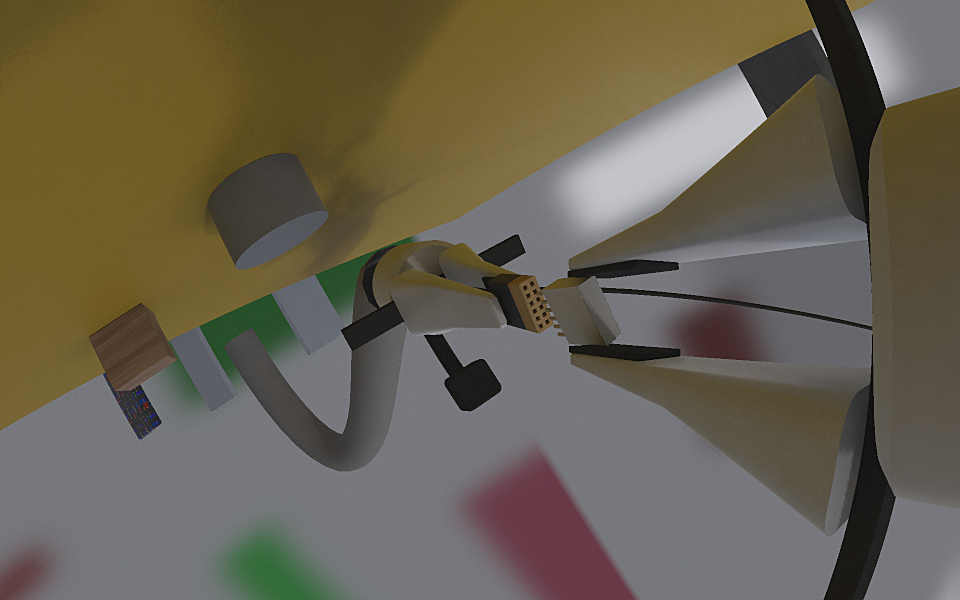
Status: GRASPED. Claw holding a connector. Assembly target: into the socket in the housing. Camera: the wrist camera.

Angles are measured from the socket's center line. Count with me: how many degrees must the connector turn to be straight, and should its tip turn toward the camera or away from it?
6 degrees, toward the camera.
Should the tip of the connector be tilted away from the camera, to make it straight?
No
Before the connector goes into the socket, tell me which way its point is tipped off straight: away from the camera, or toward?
Away
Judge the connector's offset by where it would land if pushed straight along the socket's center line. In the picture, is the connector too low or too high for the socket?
It's too low in the picture.
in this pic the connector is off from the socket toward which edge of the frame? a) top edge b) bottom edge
b
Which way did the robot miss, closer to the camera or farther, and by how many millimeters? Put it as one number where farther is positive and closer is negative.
-1.6 mm
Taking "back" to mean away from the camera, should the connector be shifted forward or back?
back
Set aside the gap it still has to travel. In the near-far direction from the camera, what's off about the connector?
It's too near the camera.
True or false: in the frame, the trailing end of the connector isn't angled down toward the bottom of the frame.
True
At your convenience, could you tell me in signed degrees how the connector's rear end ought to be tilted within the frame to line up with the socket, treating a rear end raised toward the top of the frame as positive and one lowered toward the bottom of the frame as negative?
-6°
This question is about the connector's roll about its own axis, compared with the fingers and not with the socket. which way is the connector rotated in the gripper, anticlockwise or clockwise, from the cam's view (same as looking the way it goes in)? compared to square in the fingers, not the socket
anticlockwise
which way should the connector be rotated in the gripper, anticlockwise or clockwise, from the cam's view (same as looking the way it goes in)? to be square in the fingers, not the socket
clockwise
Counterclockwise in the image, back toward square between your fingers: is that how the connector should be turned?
No
